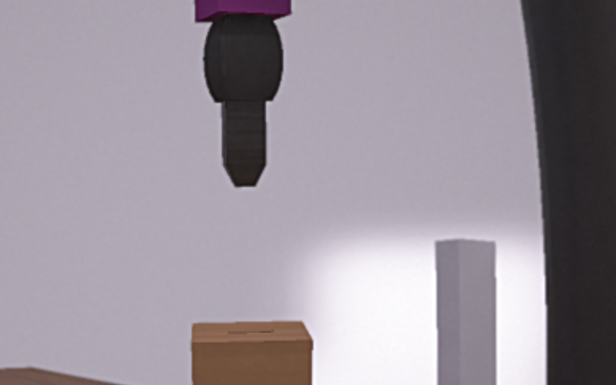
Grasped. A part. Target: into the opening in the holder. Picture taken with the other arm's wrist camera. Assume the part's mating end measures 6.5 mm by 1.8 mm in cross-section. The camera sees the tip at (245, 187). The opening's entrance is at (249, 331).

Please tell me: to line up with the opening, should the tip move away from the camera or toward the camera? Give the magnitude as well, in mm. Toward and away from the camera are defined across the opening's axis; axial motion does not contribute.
Away, 1.8 mm
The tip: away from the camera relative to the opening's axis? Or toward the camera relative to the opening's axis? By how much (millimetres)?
Toward, 1.8 mm
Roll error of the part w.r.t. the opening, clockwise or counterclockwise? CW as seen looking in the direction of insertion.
Counterclockwise
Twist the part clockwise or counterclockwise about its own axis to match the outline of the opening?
Clockwise
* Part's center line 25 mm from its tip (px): (242, 20)
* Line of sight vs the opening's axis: 77°
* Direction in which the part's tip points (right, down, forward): [0.02, 0.98, 0.19]
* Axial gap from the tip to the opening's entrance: 22.5 mm
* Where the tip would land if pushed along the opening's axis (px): (246, 333)
